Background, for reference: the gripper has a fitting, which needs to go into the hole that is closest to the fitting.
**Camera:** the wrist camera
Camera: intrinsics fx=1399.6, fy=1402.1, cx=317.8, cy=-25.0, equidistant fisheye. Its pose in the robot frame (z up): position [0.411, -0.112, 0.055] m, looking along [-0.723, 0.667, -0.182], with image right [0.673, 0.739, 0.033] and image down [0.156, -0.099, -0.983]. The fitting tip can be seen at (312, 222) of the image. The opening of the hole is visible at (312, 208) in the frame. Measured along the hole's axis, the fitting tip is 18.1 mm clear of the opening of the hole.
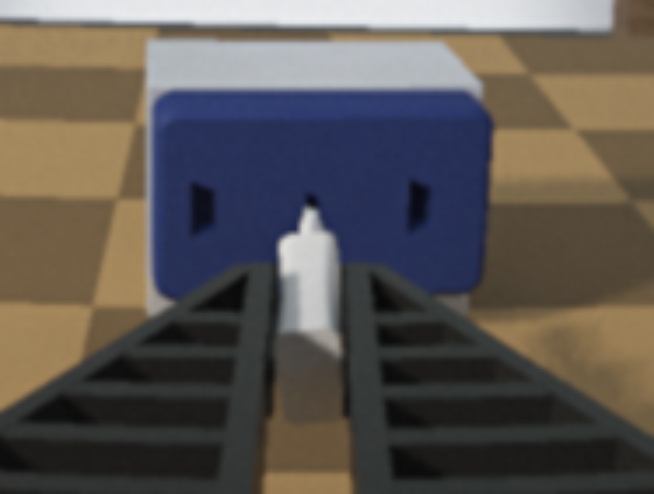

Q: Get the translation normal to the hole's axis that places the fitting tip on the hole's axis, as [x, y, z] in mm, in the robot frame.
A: [1.4, 2.1, -4.7]

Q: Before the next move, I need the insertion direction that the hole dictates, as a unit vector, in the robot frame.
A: [-0.82, 0.57, 0.00]

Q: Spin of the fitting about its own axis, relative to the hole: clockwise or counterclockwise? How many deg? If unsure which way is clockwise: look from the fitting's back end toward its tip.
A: Hard to tell from this view: somewhere between 11 degrees clockwise and 19 degrees counterclockwise. A closer look or another angle would help.

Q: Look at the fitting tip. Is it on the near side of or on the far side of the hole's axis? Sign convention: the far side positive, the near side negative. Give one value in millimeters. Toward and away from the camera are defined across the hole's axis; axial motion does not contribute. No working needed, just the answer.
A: -5.3

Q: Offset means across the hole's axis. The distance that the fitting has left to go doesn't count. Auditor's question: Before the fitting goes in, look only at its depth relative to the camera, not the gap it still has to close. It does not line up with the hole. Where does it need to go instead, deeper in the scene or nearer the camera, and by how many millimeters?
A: Deeper in the scene, 5.3 mm

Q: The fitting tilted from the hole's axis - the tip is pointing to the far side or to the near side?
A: far side

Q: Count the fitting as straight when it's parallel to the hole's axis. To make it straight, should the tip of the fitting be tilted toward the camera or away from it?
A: The tip should be tilted 3° toward the camera.

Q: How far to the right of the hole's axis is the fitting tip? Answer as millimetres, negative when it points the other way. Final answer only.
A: -0.7

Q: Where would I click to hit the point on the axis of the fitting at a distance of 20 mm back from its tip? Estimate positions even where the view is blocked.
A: (311, 279)

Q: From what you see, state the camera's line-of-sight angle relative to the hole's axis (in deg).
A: 21 degrees

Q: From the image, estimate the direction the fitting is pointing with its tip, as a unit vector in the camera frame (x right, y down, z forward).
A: [0.00, -0.18, 0.98]

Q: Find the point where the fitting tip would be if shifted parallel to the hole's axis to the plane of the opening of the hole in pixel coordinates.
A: (296, 179)
